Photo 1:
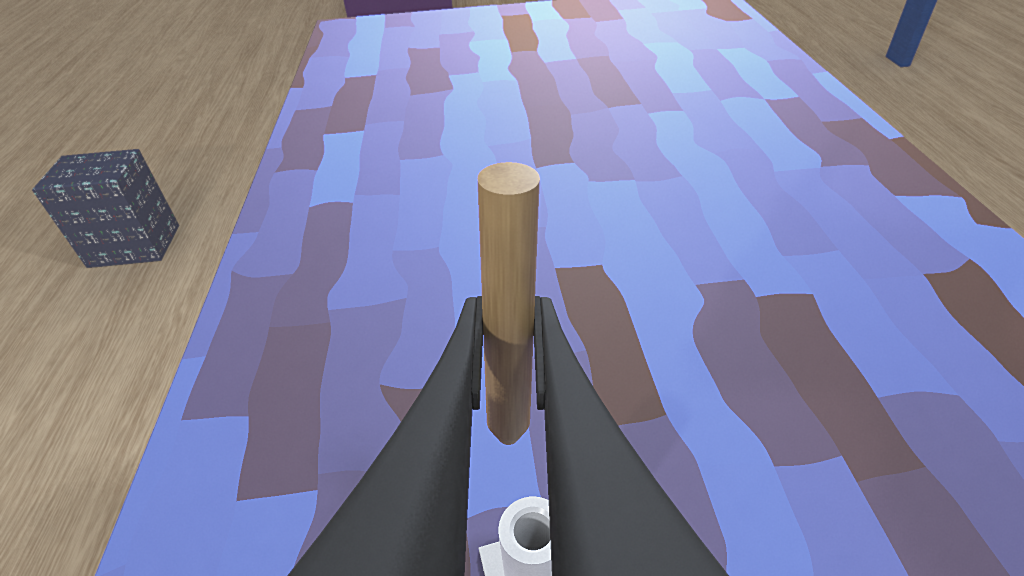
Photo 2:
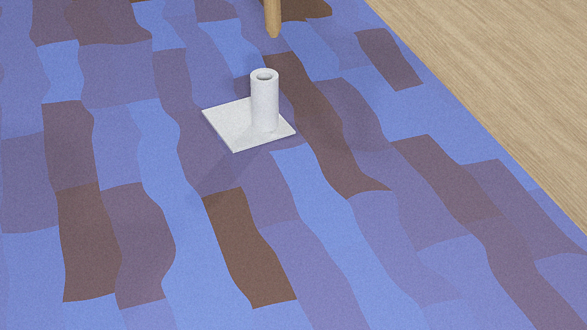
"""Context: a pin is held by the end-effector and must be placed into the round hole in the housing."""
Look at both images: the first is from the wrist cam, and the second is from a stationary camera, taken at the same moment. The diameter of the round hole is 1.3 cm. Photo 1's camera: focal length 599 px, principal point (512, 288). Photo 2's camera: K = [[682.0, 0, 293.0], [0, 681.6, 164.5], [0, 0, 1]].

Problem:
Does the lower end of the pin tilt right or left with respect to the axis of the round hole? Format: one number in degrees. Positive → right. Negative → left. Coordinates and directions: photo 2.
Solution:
3
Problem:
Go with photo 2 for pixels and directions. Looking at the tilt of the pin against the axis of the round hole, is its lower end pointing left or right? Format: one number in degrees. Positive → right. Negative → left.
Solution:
3
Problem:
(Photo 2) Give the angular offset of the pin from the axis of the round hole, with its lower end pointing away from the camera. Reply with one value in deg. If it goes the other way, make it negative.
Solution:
2
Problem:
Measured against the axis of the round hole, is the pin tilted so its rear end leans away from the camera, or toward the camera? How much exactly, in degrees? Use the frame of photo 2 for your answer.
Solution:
toward, 2°
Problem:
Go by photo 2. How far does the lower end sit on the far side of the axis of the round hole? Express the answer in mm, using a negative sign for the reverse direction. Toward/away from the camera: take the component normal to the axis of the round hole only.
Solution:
-8.3
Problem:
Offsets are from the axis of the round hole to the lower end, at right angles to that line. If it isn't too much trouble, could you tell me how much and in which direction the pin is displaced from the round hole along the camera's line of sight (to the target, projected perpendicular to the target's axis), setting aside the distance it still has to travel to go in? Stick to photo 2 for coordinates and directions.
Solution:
8.3 mm toward the camera
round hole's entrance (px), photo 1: (533, 528)
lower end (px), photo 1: (508, 436)
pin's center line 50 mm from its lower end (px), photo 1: (508, 313)
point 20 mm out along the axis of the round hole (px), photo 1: (531, 499)
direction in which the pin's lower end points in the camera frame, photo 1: [0.00, 0.75, 0.66]
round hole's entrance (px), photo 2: (264, 75)
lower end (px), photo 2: (273, 35)
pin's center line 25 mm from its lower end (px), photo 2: (272, 6)
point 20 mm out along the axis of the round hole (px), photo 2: (263, 53)
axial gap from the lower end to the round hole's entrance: 39.9 mm
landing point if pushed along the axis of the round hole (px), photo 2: (274, 80)
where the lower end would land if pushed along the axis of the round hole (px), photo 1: (514, 501)
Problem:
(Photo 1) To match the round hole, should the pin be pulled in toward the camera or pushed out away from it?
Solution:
Pulled in
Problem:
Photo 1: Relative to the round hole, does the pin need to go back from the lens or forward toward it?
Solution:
Forward toward the lens, 10.0 mm.
